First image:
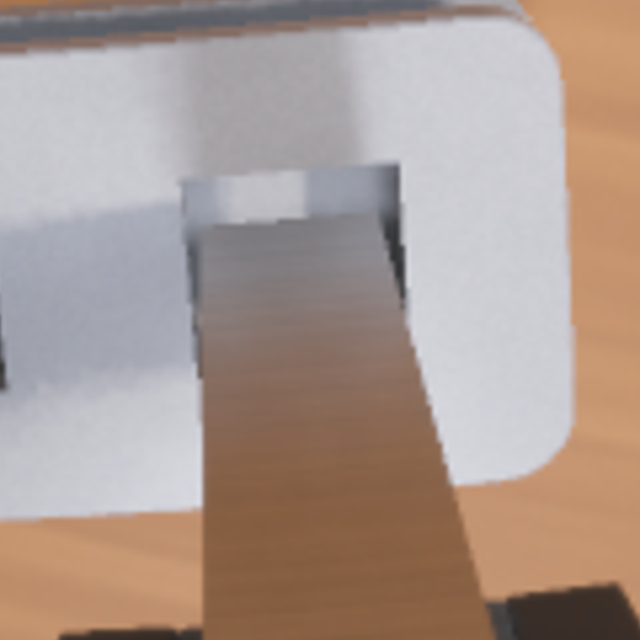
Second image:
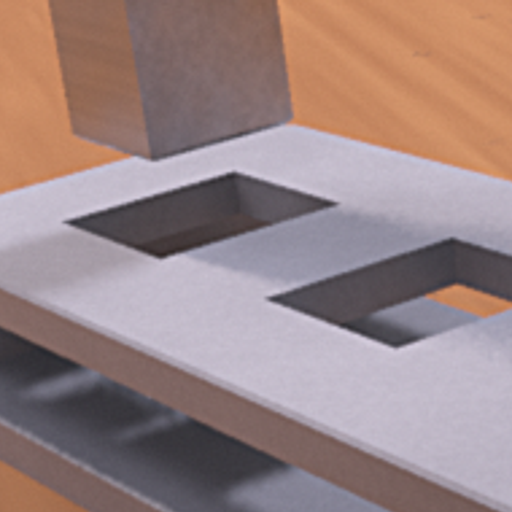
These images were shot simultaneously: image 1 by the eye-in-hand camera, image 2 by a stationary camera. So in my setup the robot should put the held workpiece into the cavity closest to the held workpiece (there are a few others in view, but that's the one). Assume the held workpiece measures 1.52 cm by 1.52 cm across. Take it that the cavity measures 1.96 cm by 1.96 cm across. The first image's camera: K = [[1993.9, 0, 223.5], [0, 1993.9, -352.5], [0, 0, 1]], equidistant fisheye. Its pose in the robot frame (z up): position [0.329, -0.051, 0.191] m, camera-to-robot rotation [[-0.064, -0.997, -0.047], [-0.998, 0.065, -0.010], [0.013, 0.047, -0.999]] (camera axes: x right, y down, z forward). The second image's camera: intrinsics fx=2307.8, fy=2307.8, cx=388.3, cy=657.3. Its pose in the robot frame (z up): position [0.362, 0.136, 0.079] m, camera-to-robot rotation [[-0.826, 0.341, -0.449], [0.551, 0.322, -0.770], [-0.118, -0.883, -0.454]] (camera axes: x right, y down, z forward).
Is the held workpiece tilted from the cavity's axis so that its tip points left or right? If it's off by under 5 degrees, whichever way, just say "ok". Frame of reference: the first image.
ok
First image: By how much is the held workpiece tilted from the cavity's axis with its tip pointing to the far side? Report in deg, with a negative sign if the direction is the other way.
0
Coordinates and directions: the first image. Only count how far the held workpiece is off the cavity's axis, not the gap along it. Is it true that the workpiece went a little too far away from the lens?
No
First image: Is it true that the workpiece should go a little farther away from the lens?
Yes
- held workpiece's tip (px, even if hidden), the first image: [294, 298]
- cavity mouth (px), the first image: [297, 272]
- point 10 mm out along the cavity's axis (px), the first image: [302, 313]
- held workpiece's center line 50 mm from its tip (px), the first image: [332, 578]
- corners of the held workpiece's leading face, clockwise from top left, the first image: [206, 229], [370, 215], [380, 364], [219, 377]
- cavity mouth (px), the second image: [199, 213]
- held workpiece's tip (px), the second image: [182, 131]
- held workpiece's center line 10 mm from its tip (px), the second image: [165, 23]
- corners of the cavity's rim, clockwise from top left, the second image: [60, 222], [234, 170], [342, 203], [160, 259]
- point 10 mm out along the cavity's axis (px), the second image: [182, 108]
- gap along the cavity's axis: 8.0 mm
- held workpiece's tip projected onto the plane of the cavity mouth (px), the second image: [196, 215]
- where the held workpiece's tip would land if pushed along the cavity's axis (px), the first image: [290, 266]
